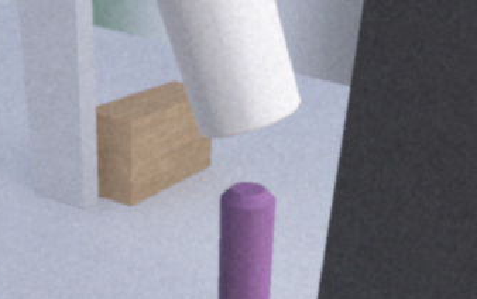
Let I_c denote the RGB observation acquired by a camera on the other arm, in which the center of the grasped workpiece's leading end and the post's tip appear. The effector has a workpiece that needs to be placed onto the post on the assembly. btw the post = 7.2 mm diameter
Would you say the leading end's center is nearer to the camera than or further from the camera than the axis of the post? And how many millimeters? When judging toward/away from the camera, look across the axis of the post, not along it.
5 mm further

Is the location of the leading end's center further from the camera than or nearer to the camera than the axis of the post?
further

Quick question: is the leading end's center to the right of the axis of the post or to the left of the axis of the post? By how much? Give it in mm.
0 mm

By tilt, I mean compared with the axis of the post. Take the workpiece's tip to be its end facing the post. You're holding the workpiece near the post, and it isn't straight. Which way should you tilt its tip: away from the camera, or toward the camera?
away

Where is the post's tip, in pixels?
(248, 188)

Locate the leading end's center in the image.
(250, 118)

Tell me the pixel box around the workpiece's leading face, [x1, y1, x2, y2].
[200, 98, 300, 139]

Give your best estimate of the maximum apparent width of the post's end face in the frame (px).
36

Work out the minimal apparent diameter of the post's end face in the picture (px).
13

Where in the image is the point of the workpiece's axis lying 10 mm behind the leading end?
(225, 34)

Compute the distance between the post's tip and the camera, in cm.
10.2 cm

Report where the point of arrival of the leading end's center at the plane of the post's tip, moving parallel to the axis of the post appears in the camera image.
(247, 174)
